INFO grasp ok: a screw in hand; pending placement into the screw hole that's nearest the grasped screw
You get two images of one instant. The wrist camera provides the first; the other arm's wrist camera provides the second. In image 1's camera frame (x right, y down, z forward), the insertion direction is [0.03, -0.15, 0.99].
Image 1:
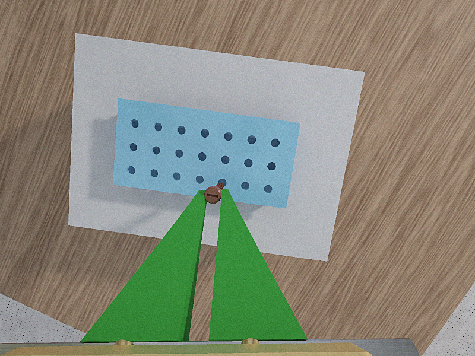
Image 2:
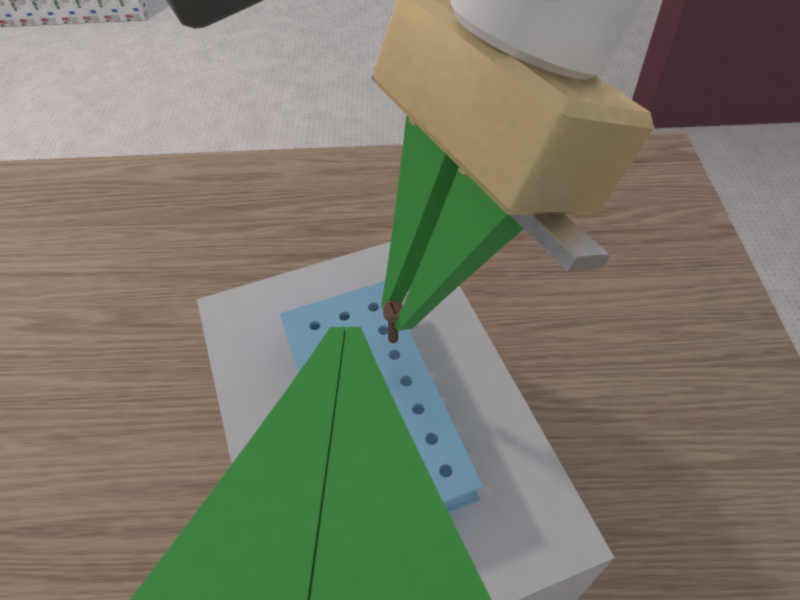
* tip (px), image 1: (220, 186)
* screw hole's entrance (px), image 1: (222, 182)
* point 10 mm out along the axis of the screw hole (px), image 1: (221, 185)
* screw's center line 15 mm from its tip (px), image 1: (216, 191)
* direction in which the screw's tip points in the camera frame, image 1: [0.10, -0.16, 0.98]
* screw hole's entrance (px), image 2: (394, 354)
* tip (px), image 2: (393, 339)
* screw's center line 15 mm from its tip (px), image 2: (393, 322)
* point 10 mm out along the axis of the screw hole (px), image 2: (393, 343)
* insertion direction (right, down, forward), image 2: [0.03, 0.61, 0.79]
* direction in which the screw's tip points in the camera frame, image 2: [-0.01, 0.57, 0.82]
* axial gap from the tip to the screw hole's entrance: 0.0139 m
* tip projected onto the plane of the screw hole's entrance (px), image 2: (394, 355)
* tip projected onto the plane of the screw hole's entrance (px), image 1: (222, 182)
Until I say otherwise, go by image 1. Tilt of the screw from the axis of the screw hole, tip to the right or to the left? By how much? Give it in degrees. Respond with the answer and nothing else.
right, 4°
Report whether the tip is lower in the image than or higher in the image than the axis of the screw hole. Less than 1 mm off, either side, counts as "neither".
neither
